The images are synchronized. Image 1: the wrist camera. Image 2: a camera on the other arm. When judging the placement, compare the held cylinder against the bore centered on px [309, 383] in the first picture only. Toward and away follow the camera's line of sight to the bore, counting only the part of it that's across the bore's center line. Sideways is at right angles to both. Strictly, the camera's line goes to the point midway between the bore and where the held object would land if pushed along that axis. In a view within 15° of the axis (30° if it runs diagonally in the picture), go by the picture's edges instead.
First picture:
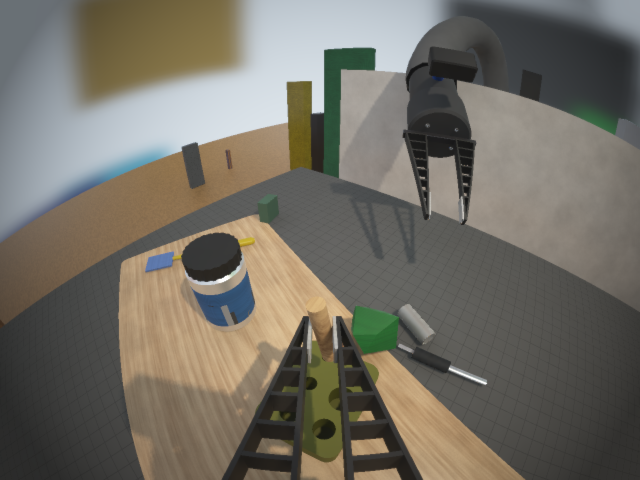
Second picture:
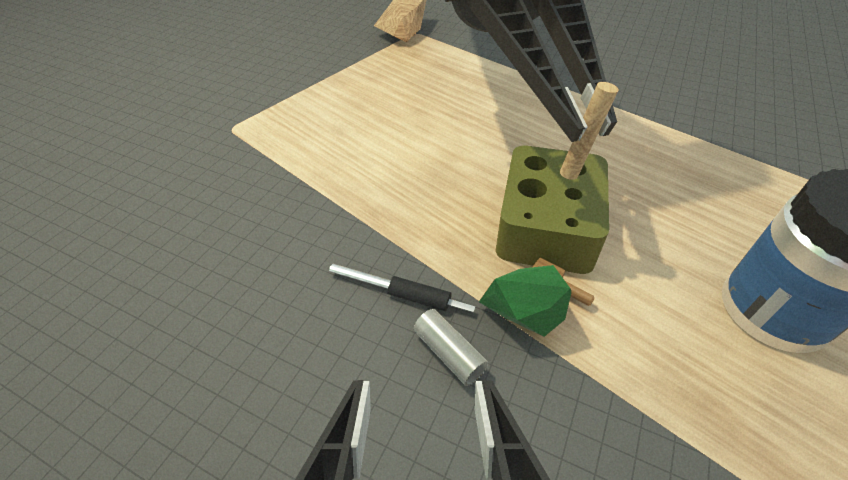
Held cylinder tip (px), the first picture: (330, 355)
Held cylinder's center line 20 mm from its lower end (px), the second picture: (583, 142)
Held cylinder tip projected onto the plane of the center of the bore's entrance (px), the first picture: (329, 372)
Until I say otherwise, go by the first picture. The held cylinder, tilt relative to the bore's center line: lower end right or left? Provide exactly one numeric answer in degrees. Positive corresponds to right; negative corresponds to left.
9
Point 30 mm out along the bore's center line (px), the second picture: (585, 152)
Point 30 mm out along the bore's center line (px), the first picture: (307, 363)
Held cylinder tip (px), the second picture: (568, 173)
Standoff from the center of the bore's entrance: 2.5 cm
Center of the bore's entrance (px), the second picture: (573, 193)
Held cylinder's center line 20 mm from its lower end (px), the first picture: (325, 338)
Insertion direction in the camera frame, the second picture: [0.03, 0.67, 0.75]
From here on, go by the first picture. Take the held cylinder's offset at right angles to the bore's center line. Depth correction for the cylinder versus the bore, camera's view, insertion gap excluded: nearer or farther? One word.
nearer
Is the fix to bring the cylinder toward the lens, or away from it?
Toward the lens, 8 mm.
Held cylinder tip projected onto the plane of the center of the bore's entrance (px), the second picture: (559, 208)
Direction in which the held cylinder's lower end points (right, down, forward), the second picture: [-0.13, 0.69, 0.71]
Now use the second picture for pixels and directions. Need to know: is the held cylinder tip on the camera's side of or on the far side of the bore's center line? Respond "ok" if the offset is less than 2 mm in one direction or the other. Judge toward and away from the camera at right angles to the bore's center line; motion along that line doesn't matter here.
Camera's side
